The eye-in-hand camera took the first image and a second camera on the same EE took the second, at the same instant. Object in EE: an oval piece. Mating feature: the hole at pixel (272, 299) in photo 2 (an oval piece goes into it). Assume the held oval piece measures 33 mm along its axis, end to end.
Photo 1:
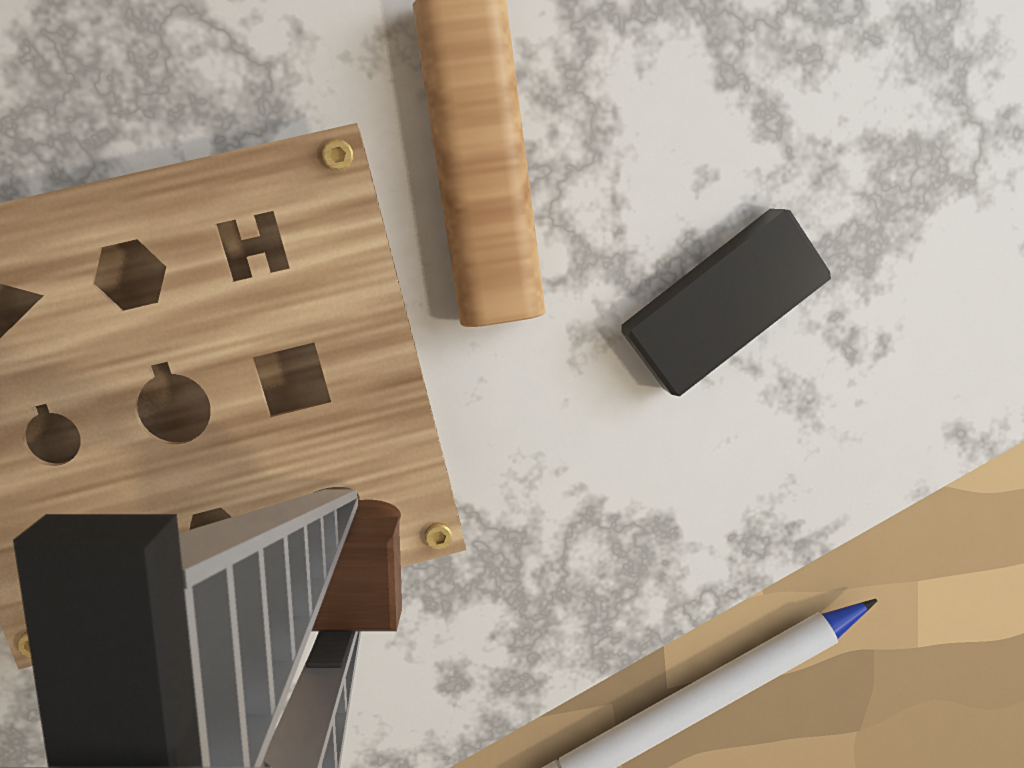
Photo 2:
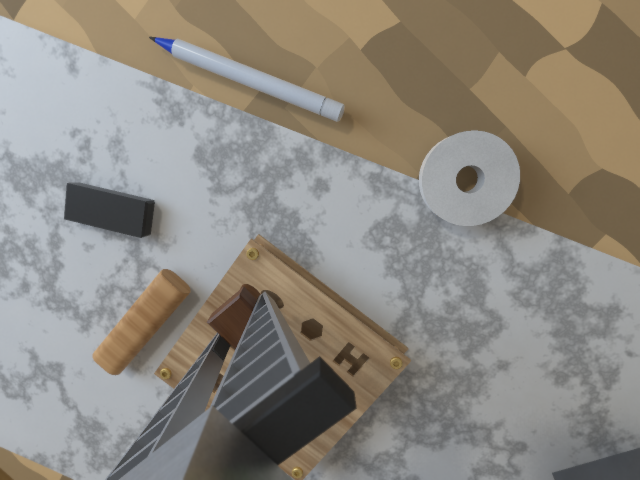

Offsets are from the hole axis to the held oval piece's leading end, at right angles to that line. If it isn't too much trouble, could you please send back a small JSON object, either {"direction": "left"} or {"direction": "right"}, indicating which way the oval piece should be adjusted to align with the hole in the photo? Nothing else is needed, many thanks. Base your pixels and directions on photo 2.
{"direction": "right"}
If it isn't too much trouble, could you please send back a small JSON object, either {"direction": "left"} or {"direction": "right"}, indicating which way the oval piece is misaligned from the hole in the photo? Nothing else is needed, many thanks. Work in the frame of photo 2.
{"direction": "left"}
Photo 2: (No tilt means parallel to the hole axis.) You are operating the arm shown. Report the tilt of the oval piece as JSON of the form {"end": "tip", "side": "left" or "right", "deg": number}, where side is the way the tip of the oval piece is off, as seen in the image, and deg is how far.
{"end": "tip", "side": "left", "deg": 7}
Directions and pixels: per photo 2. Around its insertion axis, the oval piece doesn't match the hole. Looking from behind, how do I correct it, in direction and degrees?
Counter-clockwise by 13°
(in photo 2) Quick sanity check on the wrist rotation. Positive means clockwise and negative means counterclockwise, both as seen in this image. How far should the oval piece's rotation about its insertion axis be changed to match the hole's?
-13°
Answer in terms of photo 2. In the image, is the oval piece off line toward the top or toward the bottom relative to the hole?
Toward the top
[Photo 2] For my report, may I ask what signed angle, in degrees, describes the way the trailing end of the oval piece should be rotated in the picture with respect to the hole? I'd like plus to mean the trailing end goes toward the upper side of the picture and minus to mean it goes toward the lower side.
+4°
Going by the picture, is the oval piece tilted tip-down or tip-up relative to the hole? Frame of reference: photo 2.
tip-up
